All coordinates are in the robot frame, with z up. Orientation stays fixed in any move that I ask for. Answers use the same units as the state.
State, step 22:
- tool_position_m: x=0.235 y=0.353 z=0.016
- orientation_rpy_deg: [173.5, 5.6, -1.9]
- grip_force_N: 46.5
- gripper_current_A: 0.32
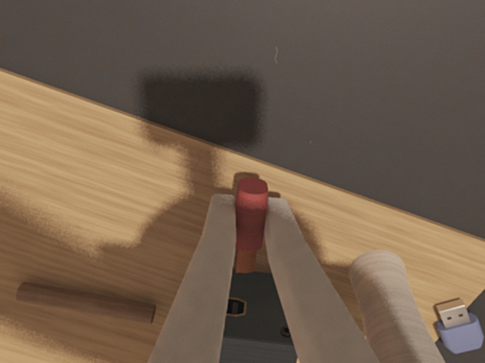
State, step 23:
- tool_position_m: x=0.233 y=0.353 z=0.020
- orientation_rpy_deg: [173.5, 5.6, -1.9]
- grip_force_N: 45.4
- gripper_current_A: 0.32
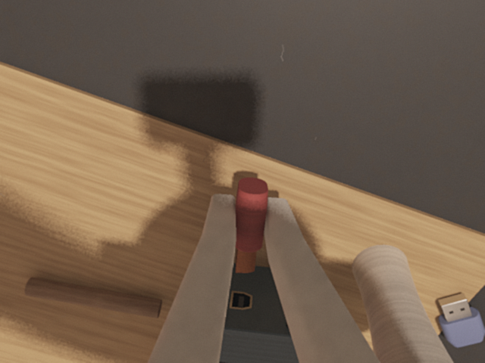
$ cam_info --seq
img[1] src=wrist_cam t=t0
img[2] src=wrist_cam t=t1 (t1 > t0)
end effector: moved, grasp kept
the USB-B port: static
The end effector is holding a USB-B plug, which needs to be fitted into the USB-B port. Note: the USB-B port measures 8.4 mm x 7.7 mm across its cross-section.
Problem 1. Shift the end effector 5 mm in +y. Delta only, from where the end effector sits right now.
x=0.000 y=0.005 z=0.000

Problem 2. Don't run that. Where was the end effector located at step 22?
x=0.235 y=0.353 z=0.016
